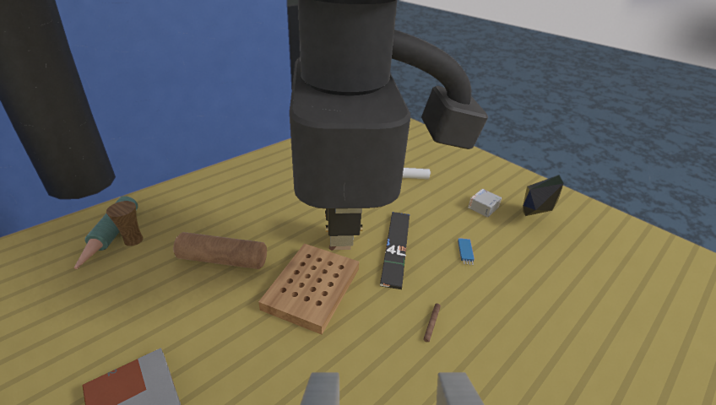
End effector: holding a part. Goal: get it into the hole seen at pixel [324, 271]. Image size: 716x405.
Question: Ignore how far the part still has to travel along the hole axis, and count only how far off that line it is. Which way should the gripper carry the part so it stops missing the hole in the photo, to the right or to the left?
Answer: It should carry it to the left.
